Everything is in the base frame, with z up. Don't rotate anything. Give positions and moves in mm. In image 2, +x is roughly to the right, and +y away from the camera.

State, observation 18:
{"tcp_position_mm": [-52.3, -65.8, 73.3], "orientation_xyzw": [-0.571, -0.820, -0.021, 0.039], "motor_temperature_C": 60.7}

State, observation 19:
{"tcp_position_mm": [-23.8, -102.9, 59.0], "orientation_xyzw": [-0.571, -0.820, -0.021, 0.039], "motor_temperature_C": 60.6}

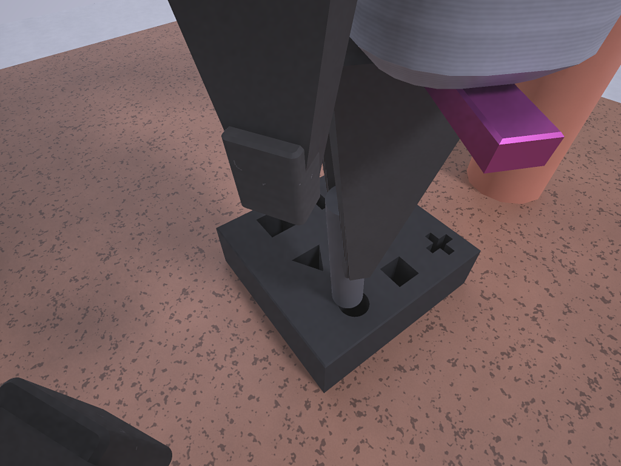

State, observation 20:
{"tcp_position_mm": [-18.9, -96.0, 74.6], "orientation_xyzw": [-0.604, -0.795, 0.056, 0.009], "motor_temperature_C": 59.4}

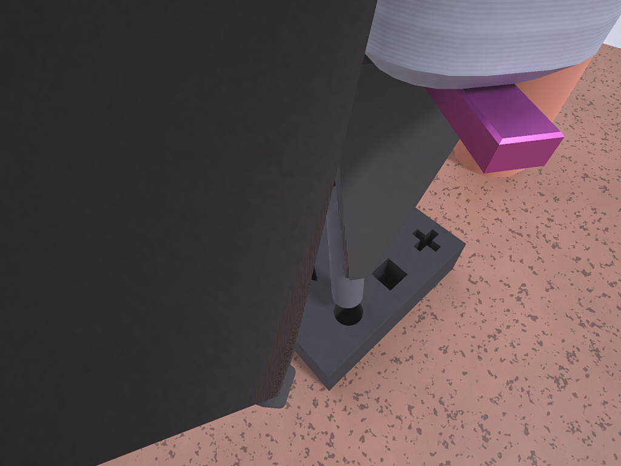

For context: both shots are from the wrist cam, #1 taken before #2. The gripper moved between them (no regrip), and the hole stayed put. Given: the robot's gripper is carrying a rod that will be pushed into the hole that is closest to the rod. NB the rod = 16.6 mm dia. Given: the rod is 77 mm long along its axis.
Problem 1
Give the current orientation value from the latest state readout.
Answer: [-0.604, -0.795, 0.056, 0.009]
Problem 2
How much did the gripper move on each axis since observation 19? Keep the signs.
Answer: [4.9, 6.9, 15.6]
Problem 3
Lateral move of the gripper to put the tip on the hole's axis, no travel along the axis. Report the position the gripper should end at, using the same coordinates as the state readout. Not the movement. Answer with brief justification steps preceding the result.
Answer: Now at [-18.9, -96.0, 74.6]
Move by [0.8, -3.0, 0.0]
x: -18.9 + 0.8 = -18.1
y: -96.0 - 3.0 = -99.0
z: 74.6 + 0.0 = 74.6
Final answer: [-18.1, -99.0, 74.6]
